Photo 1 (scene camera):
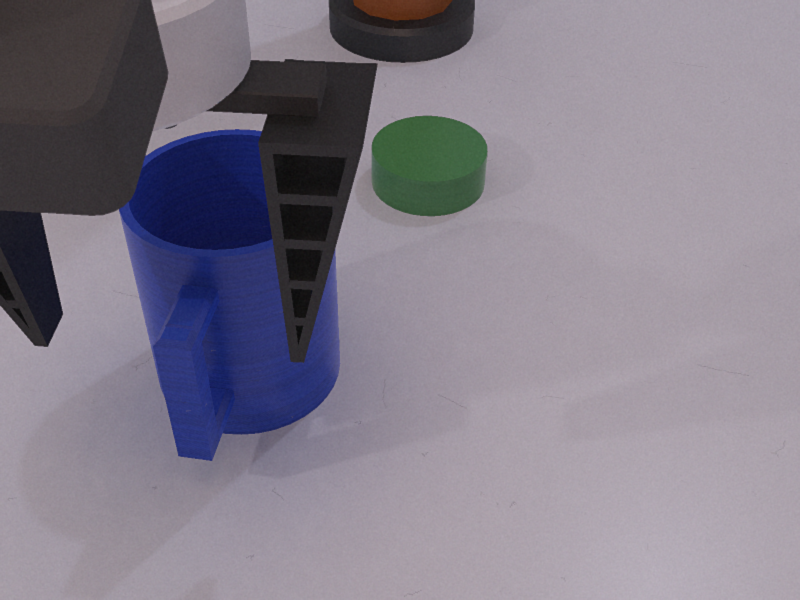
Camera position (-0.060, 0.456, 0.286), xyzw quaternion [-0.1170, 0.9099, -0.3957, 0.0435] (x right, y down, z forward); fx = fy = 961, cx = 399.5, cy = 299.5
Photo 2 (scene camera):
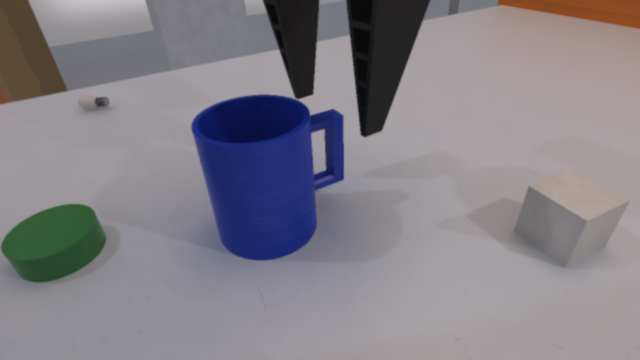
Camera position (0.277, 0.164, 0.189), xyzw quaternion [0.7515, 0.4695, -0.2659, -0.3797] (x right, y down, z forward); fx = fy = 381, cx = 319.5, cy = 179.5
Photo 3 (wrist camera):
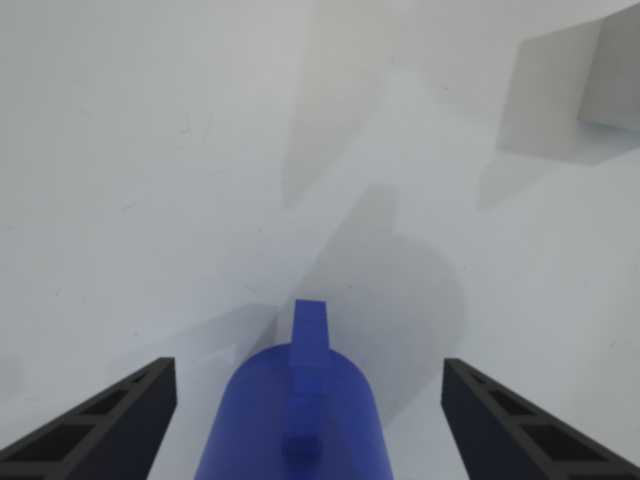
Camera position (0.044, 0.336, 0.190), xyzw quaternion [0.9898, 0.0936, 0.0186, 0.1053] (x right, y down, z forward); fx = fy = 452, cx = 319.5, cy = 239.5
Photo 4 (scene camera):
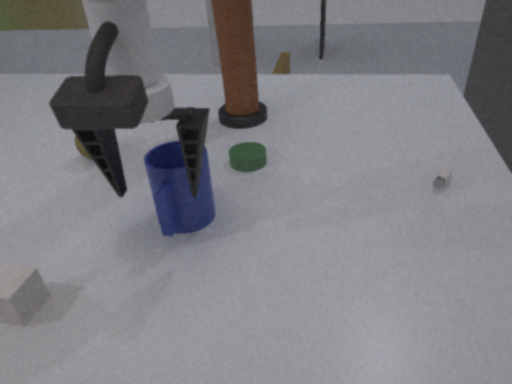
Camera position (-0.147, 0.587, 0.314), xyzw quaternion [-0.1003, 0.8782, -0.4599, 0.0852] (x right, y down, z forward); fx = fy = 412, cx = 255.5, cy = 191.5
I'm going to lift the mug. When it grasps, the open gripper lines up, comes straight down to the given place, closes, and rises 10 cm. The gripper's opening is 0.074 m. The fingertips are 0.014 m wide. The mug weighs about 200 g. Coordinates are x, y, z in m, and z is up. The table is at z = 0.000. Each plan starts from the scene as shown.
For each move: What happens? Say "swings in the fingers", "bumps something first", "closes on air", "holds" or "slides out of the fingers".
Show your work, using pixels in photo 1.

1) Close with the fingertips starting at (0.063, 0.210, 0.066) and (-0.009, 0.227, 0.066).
Open fingertips: (229, 232) and (413, 298)
Their height above the table: 0.066 m
Way in: clear.
The fingers overlap it by 0.022 m from their tips.
Width at the pads: 0.005 m
Once gripped, the pads press on it about 10° from head-on.
Weight: about 200 g
Center of mass: (236, 306), 0.033 m horizontally from the middle of where it's gripped
The pads can hold that.
Answer: holds

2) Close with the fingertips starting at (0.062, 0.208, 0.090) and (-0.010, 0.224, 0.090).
Open fingertips: (225, 175) and (417, 239)
Their height above the table: 0.090 m
Way in: clear.
Between the pads: nothing. They close 0.002 m short of it.
Answer: closes on air

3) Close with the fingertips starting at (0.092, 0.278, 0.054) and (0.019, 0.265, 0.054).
Open fingertips: (70, 376) and (298, 390)
Their height above the table: 0.054 m
Way in: clear.
The fingers overlap it by 0.022 m from their tips.
Width at the pads: 0.012 m
Once gripped, the pads press on it head-on.
Weight: about 200 g
Center of mass: (236, 306), 0.053 m horizontally from the middle of where it's gripped
The pads can hold that.
Answer: holds

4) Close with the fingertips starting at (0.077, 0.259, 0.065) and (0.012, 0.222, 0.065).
Open fingertips: (134, 320) and (354, 283)
Their height above the table: 0.065 m
Way in: clear.
The fingers overlap it by 0.024 m from their tips.
Width at the pads: 0.056 m
Once gripped, the pads press on it head-on.
Weight: about 200 g
Center of mass: (236, 306), 0.026 m horizontally from the middle of where it's gripped
The pads can hold that.
Answer: holds

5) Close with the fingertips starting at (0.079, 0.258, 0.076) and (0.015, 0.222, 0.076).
Open fingertips: (122, 293) and (347, 256)
Their height above the table: 0.076 m
Way in: clear.
The fingers overlap it by 0.013 m from their tips.
They meet a corner or a slope.
That's too steep for friction to hold.
Answer: slides out of the fingers

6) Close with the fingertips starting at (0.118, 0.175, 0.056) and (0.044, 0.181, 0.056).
Open fingertips: (135, 176) and (306, 215)
Their height above the table: 0.056 m
Way in: a finger hits the mug at (306, 156).
Answer: bumps something first

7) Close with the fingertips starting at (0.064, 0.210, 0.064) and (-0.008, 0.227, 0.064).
Open fingertips: (227, 237) and (409, 304)
Their height above the table: 0.064 m
Way in: clear.
The fingers overlap it by 0.024 m from their tips.
Width at the pads: 0.005 m
Once gripped, the pads press on it about 10° from head-on.
Weight: about 200 g
Center of mass: (236, 306), 0.033 m horizontally from the middle of where it's gripped
The pads can hold that.
Answer: holds

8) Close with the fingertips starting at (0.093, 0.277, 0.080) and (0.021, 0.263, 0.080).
Open fingertips: (50, 314) and (289, 328)
Their height above the table: 0.080 m
Way in: clear.
Between the pads: nothing. They close 0.004 m short of it.
Answer: closes on air
